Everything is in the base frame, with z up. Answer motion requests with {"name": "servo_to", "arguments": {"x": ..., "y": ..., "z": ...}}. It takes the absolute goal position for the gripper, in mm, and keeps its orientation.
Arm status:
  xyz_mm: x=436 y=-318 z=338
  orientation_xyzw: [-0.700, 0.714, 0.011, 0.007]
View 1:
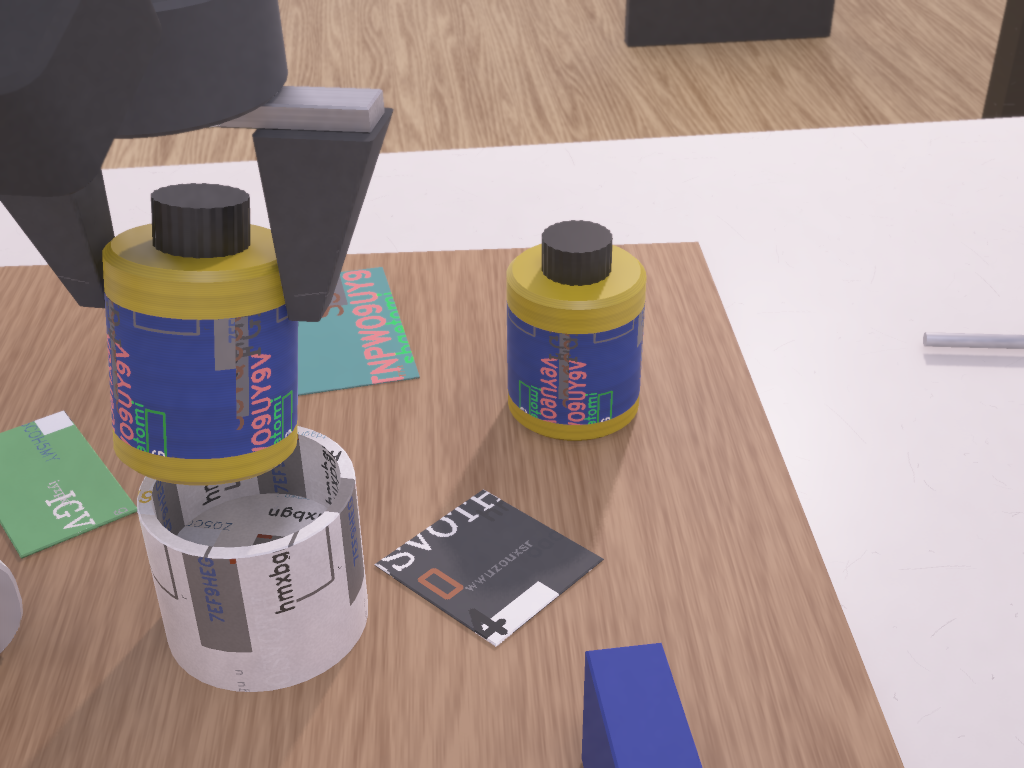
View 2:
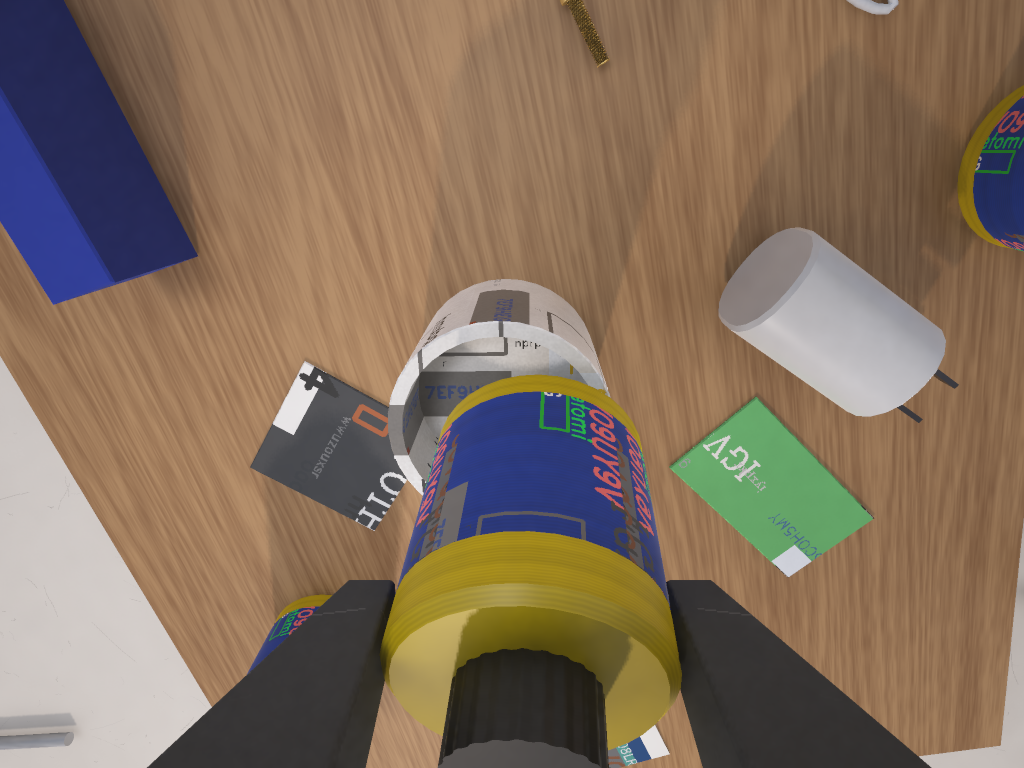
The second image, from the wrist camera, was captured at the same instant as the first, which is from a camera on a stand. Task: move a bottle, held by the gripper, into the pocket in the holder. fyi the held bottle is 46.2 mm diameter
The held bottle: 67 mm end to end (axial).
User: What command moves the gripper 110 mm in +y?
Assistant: {"name": "servo_to", "arguments": {"x": 436, "y": -208, "z": 338}}
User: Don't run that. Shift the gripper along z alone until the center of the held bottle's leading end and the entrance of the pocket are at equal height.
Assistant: {"name": "servo_to", "arguments": {"x": 436, "y": -318, "z": 327}}
